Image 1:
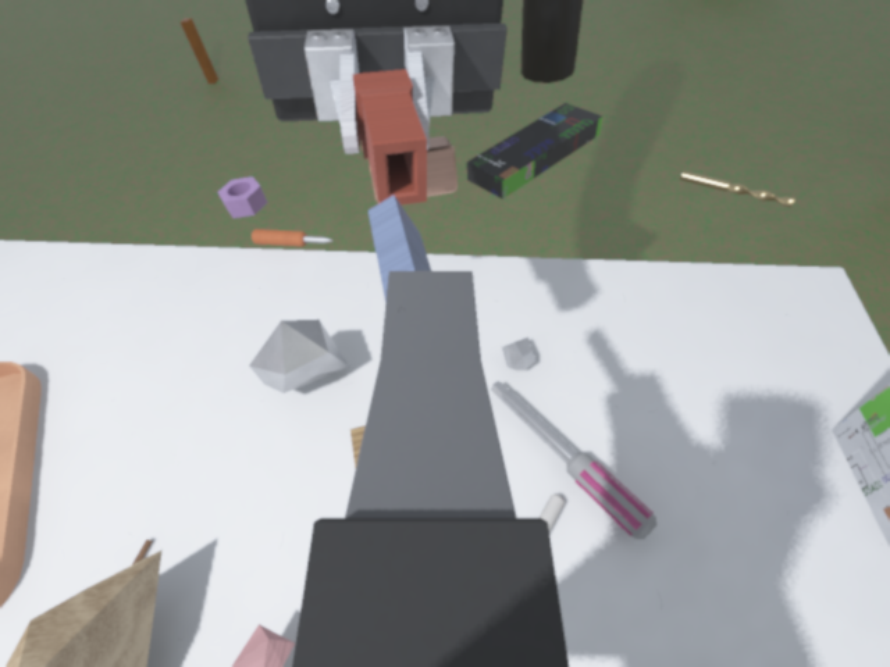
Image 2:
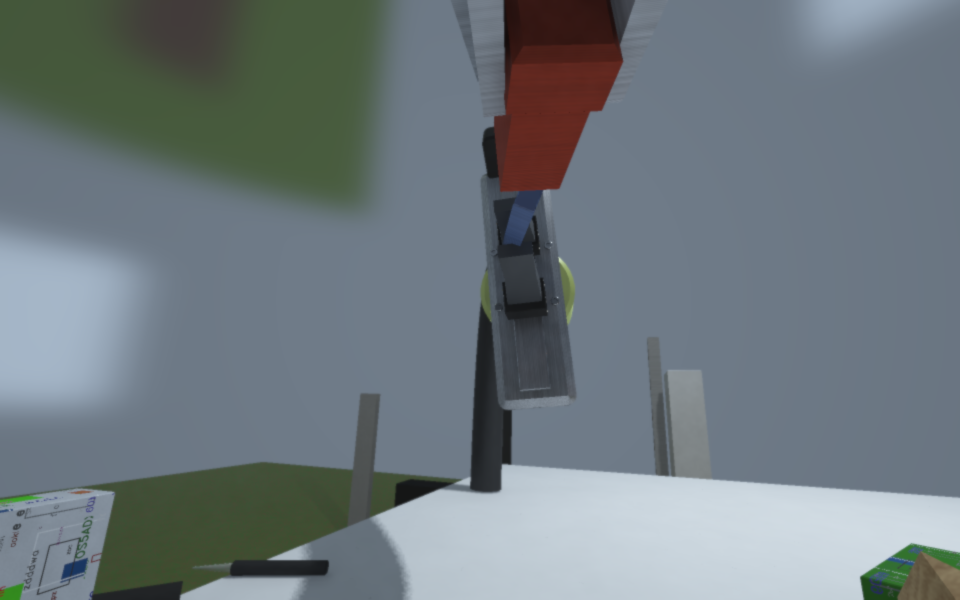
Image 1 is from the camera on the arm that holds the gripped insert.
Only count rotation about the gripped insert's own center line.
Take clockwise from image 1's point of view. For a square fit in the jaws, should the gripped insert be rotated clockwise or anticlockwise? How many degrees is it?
clockwise, 27°

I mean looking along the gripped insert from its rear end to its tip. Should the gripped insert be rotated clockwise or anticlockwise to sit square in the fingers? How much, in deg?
clockwise, 27°

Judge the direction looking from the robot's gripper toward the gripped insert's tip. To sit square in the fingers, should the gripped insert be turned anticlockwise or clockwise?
clockwise
